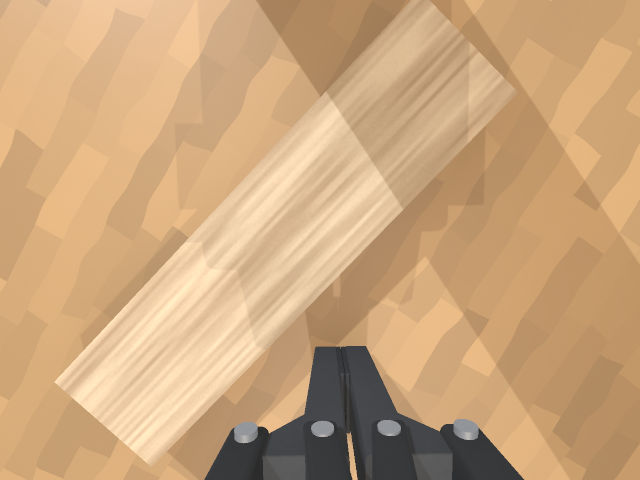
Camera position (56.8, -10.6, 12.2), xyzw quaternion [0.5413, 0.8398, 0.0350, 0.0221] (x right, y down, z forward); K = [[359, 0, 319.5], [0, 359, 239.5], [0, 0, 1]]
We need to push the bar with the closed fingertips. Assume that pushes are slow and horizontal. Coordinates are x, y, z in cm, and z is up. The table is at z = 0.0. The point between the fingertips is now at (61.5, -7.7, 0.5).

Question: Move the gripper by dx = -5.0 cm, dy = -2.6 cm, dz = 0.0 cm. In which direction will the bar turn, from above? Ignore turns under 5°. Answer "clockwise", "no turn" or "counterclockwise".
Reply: counterclockwise
